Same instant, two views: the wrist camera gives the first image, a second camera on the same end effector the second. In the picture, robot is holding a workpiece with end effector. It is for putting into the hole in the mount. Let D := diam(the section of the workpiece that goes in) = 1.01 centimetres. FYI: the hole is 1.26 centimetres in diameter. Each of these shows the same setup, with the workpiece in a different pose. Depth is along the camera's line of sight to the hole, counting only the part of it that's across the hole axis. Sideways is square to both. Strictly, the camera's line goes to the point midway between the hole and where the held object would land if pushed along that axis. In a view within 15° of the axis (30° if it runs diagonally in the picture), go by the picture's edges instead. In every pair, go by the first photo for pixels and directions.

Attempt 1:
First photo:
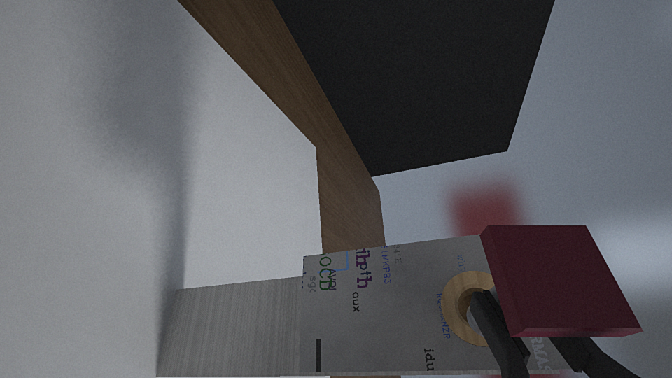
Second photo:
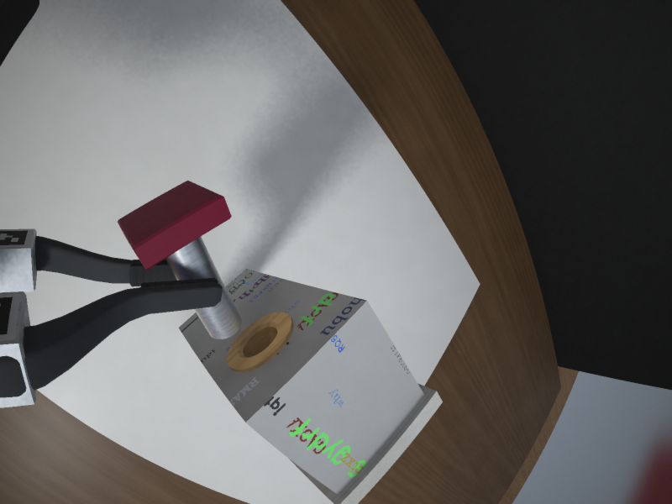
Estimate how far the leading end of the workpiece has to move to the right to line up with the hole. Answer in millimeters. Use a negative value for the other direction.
-0.2
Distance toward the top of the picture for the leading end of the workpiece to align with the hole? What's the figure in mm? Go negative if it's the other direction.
4.7

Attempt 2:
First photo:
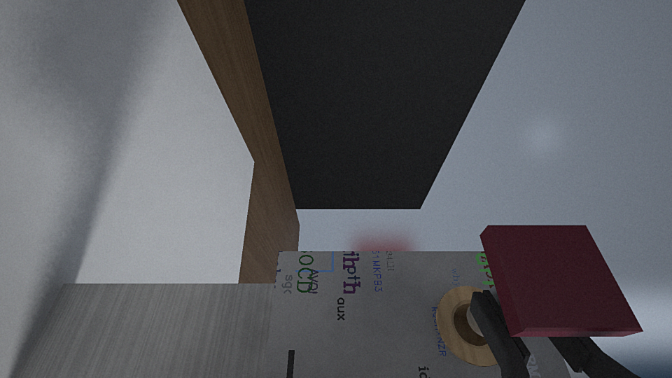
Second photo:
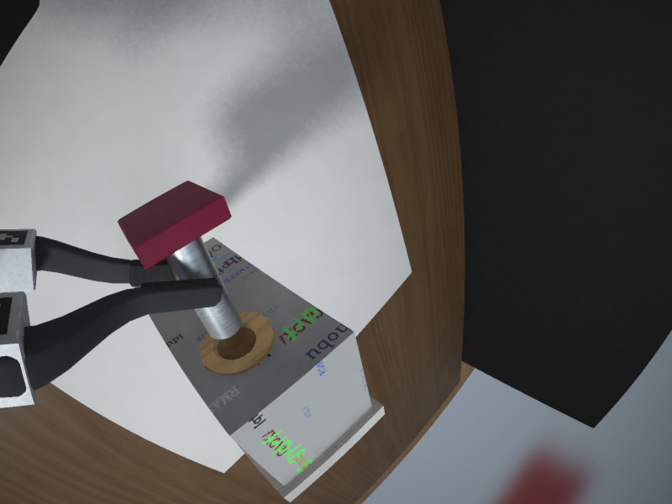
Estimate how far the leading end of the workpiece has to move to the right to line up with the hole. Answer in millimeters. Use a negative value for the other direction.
-0.1
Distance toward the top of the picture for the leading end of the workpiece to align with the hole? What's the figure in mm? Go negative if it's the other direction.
0.4

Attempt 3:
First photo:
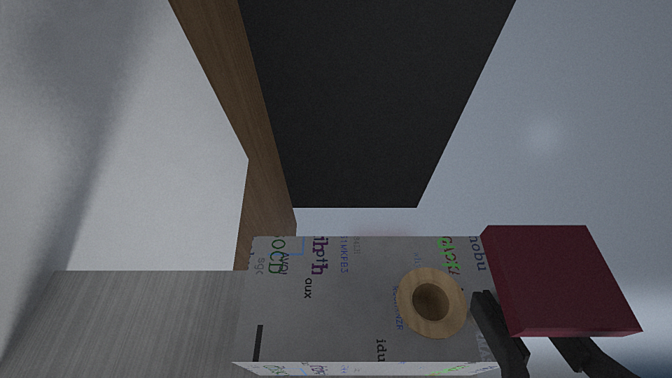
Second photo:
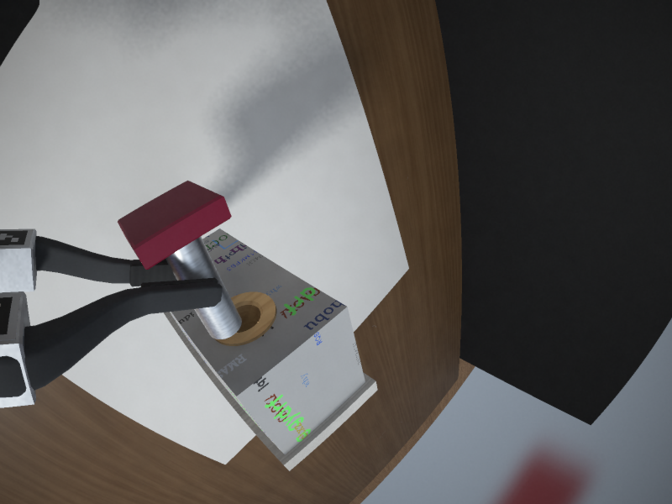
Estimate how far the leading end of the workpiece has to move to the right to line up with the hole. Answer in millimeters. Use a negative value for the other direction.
-11.5
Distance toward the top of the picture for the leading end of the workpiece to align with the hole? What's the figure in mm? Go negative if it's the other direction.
8.3

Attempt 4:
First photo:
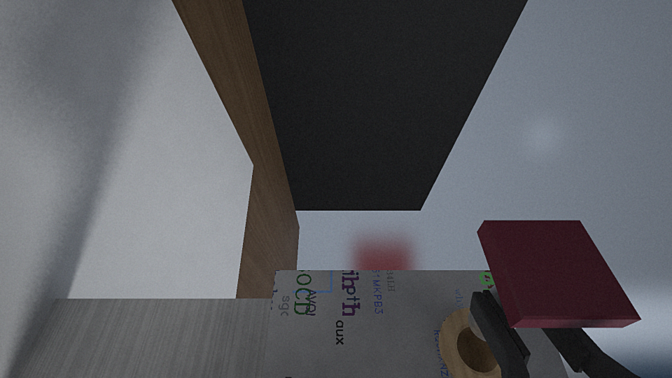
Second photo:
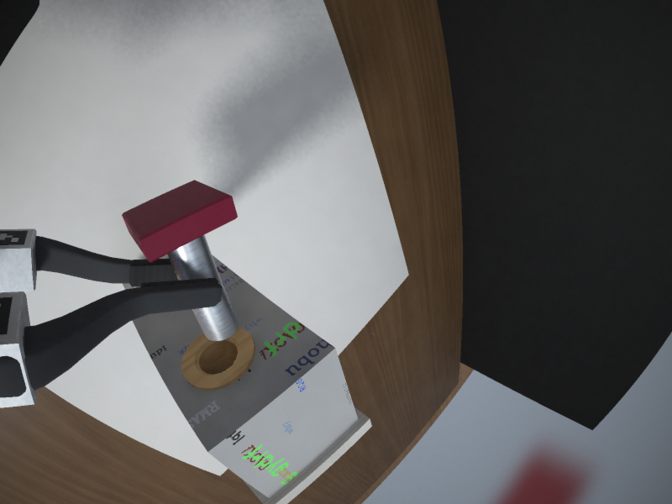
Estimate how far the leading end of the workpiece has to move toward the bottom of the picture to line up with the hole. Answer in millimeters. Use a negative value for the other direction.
4.7
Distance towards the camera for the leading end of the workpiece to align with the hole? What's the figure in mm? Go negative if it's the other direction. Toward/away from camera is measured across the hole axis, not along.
2.5

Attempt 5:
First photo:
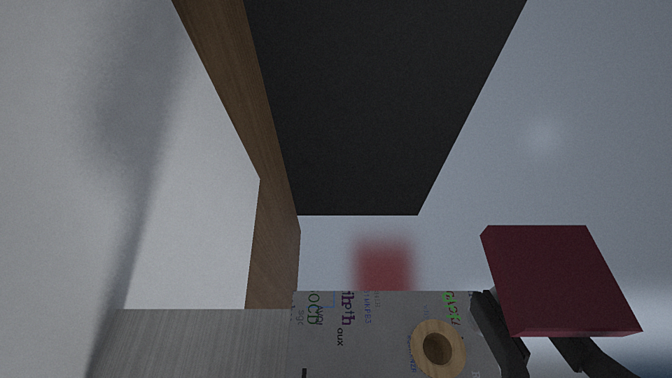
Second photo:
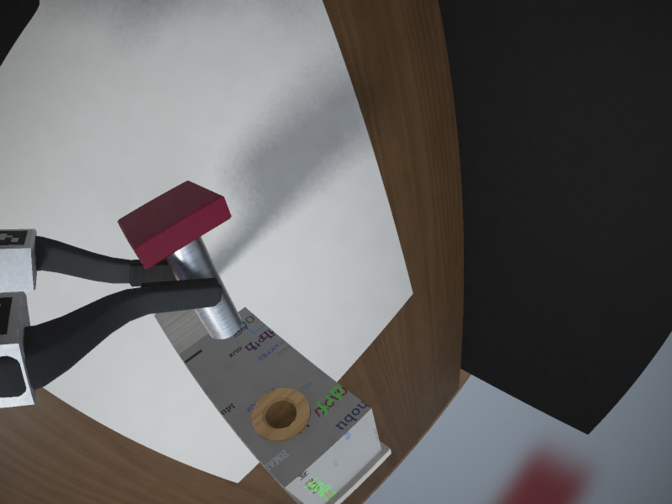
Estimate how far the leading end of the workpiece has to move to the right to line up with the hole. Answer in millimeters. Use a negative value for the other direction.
0.0
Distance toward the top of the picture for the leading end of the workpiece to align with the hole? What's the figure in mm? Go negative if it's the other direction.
0.0

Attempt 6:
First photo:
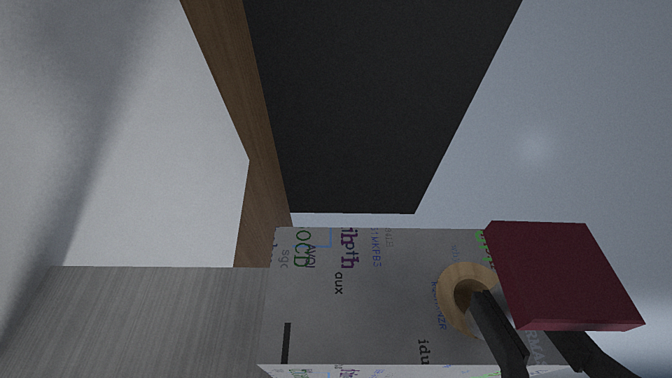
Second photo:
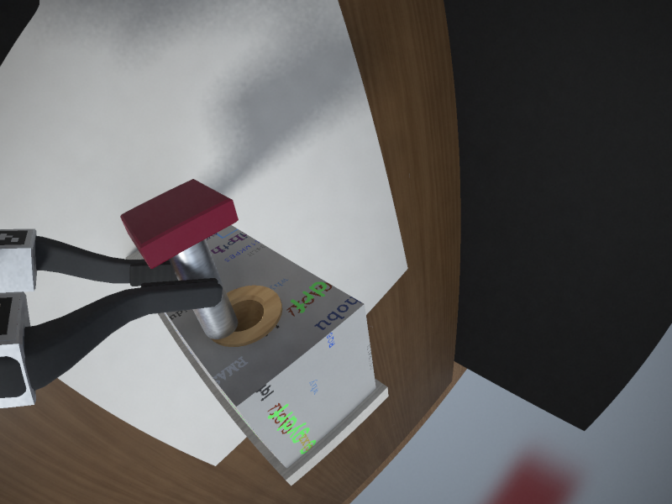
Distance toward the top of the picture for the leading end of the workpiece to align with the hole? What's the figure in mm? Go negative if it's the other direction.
7.2
